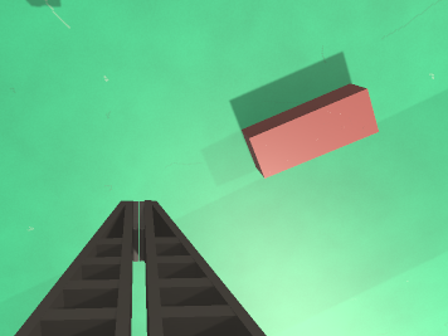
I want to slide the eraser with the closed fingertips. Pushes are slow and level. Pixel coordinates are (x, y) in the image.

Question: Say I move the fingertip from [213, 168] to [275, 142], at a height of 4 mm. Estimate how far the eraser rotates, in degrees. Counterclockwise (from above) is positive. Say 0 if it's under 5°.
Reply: 0
